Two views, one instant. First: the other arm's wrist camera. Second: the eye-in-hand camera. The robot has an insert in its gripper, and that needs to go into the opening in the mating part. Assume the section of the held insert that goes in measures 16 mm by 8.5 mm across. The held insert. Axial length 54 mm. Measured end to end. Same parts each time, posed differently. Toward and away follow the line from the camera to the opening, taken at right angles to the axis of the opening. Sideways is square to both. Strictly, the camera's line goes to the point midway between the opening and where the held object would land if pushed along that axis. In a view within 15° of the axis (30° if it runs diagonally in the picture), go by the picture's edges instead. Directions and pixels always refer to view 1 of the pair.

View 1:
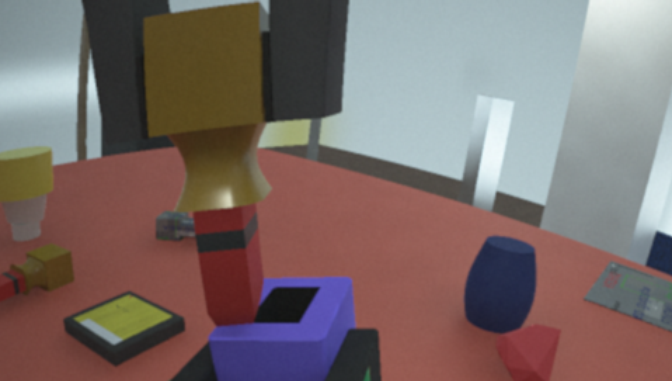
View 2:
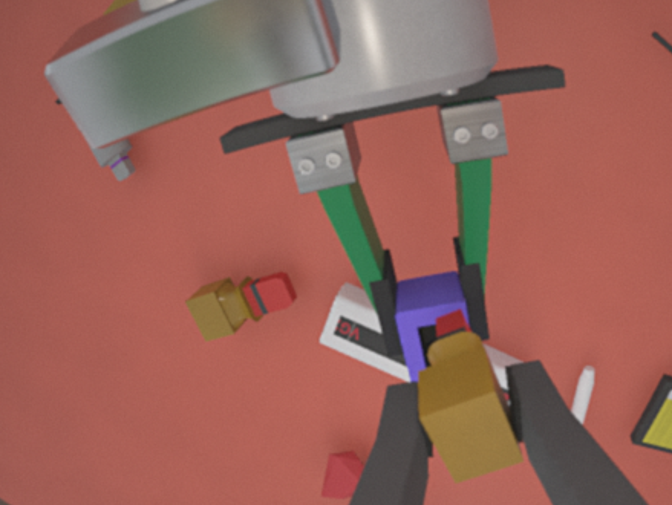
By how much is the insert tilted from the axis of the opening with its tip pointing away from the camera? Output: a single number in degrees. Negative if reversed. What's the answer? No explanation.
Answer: -2
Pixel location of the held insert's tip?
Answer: (239, 312)
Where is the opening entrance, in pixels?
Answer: (285, 303)
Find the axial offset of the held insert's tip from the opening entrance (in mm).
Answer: 1.3 mm

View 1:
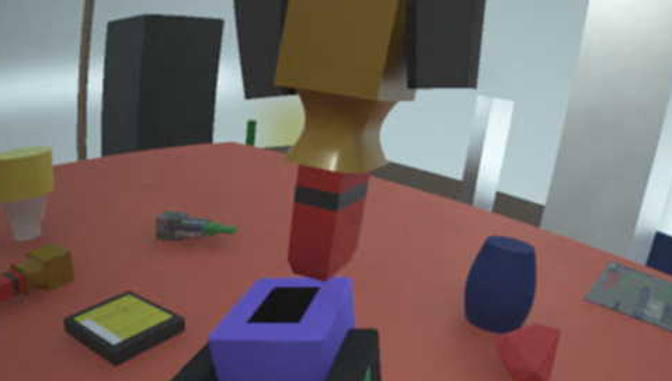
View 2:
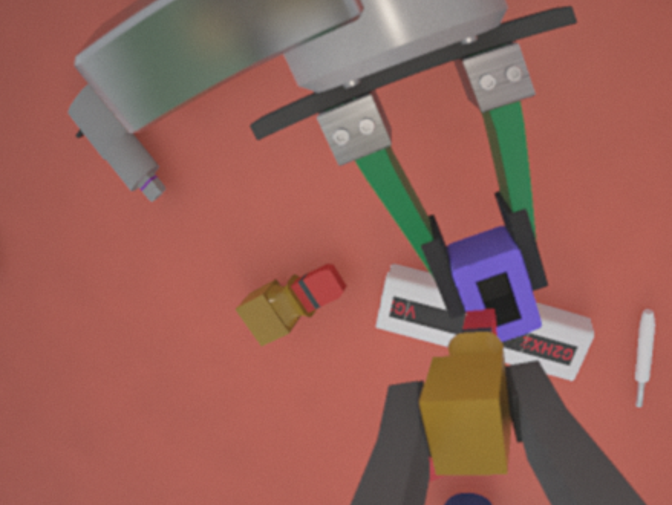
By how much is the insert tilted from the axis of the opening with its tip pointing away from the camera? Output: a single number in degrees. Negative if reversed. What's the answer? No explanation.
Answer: +4
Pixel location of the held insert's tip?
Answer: (322, 267)
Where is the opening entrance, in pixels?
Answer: (285, 303)
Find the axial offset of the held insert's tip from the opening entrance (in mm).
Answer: 6.0 mm

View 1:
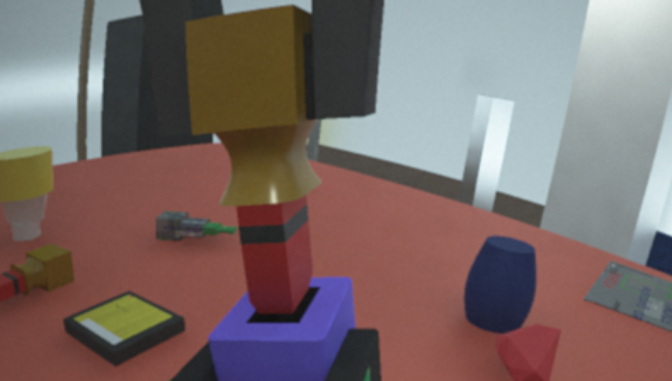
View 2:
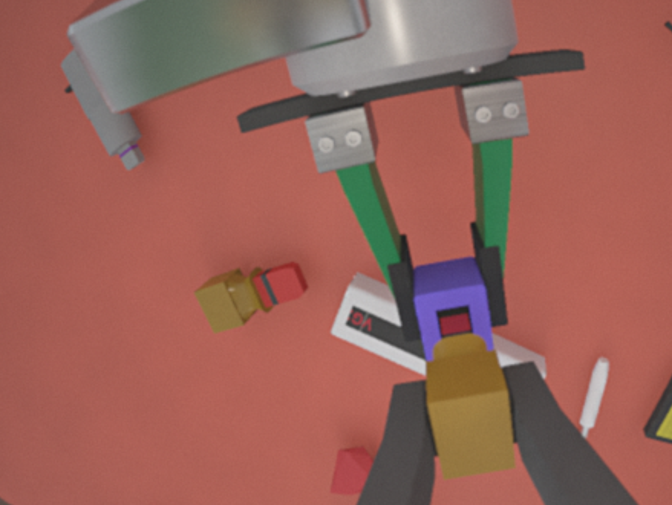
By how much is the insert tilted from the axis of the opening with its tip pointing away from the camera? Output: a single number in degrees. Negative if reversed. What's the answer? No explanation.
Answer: 0
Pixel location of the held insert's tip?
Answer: (284, 300)
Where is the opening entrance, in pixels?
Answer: (285, 303)
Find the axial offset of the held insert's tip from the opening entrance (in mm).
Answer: 0.8 mm
